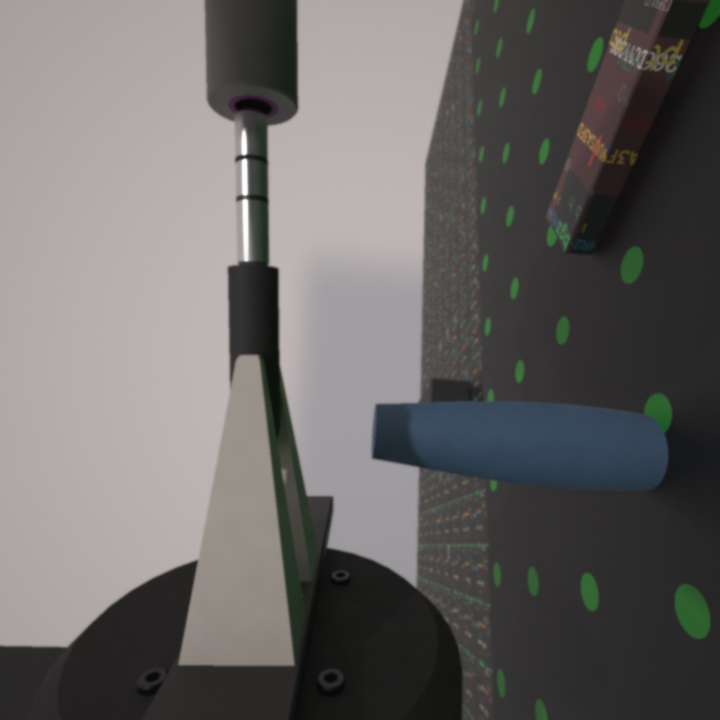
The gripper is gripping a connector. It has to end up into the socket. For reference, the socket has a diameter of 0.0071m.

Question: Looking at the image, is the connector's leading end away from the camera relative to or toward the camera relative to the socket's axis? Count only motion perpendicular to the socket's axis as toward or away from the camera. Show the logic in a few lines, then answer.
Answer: Tip at (251, 113), socket at (253, 107)
Gap along the axis ≈ 0.1 mm
Pushed straight in, it lands at (251, 112)
Its miss has a component of 5.1 px away from the camera
Scale that way ≈ 2.39 px/mm
Offset = 5.1 / 2.39 = 2.1 mm
Answer: Away

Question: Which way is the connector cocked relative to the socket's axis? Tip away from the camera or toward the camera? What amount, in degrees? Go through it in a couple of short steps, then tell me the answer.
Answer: Tip at (251, 113)
30 mm back along its center line: (253, 268)
If it were straight, that would be at (253, 268)
The difference has a component of 0.0 px away from the camera
At about 0.66 px/mm, that's 0.0 / 0.66 = 0.0 mm
Its rear end leans asin(0.0 / 30) = 0° that way
Answer: 0°
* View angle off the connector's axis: 66°
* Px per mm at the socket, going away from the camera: 2.4
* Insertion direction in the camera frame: [0.00, -1.00, -0.06]
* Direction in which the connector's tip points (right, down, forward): [0.00, -1.00, -0.06]
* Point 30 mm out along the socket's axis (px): (255, 265)
